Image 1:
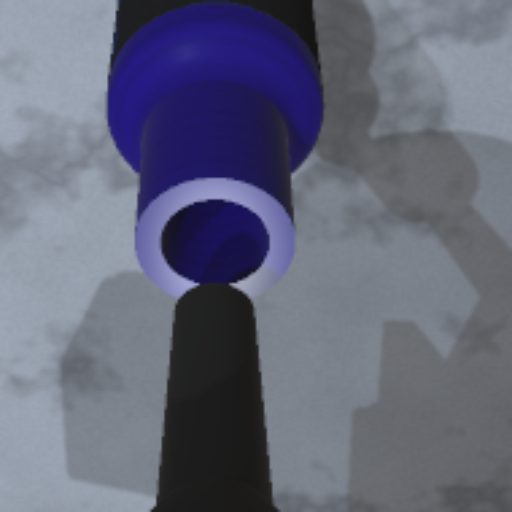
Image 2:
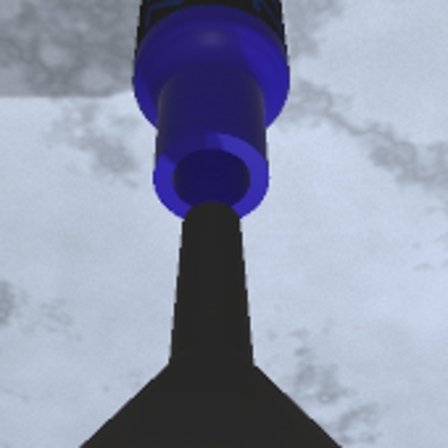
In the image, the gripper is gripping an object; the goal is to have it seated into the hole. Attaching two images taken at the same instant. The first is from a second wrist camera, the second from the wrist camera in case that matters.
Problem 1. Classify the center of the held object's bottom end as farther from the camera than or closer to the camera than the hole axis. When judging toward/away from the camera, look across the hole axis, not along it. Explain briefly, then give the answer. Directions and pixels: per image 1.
Image 1: tip at [214, 314], hole at [215, 243]
Image 2: tip at [211, 224], hole at [211, 180]
Let g be the gap along the axis, d the offset away from image 1's camera, and s the offset to the right in image 1
s ≈ 0.0 mm
In image 1 it looks 6.7 mm out along the axis: 0.65 g + 0.76 d = 6.7
In image 2 it looks 5.7 mm out along the axis: 0.66 g - 0.76 d = 5.7
Solving: g = 9.5 mm, d = 0.7 mm
So: Farther
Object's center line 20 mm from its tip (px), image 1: [214, 483]
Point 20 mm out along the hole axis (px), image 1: [214, 390]
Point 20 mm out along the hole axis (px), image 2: [211, 288]
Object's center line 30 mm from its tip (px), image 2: [211, 424]
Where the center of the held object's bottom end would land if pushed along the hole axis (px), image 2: [211, 176]
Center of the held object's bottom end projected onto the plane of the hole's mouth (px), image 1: [214, 248]
